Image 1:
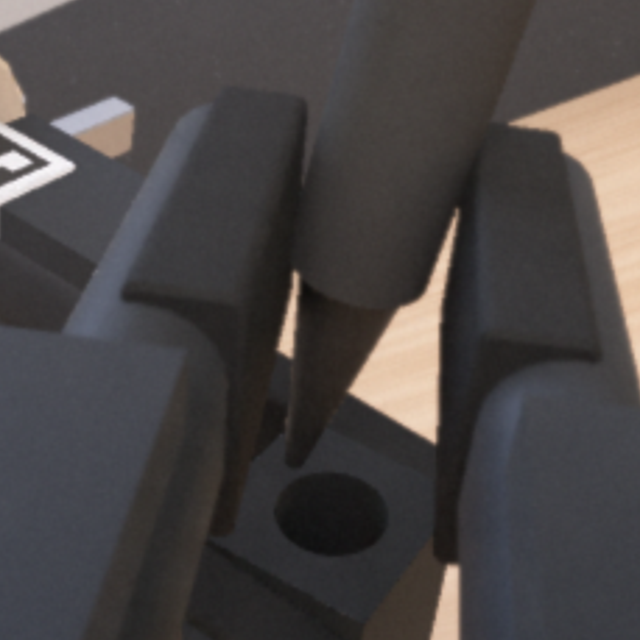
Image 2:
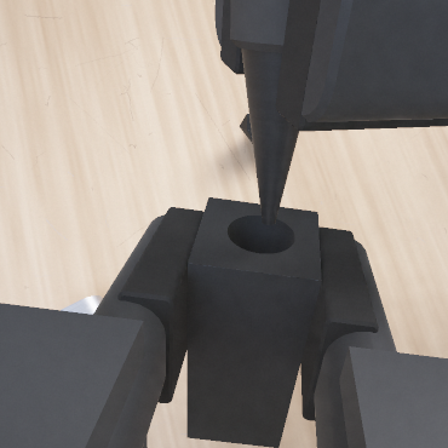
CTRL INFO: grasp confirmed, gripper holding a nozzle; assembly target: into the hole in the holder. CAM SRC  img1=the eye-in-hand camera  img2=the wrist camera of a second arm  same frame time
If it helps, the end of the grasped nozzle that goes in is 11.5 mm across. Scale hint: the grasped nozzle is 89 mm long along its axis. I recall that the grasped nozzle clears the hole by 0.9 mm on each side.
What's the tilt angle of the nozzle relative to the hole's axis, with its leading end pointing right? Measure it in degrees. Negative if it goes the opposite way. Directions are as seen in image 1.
-9.1
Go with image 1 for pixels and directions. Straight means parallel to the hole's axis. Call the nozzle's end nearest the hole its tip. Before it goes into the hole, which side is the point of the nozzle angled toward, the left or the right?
It's angled toward the left.
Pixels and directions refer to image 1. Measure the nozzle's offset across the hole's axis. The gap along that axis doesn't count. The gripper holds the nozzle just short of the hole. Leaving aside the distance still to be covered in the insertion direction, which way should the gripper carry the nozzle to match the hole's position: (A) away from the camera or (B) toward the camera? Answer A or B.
B
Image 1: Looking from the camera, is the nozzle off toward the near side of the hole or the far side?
Far side
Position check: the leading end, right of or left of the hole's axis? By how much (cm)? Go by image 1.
0.5 cm left
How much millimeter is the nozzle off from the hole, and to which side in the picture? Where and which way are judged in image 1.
5 mm to the left
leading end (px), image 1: (293, 461)
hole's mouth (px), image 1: (332, 512)
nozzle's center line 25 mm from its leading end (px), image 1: (350, 289)
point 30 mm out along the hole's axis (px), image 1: (359, 300)
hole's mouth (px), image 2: (261, 233)
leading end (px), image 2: (268, 222)
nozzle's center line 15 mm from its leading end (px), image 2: (274, 135)
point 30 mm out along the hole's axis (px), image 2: (283, 67)
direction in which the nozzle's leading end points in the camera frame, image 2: [-0.07, 0.84, 0.53]
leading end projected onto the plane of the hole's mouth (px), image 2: (265, 249)
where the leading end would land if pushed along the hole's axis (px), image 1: (290, 498)
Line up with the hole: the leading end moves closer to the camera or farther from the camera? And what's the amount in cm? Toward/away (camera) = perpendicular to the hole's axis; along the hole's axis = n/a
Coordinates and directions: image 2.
0.5 cm farther
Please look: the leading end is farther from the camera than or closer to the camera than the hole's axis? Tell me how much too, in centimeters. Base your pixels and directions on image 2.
0.5 cm closer
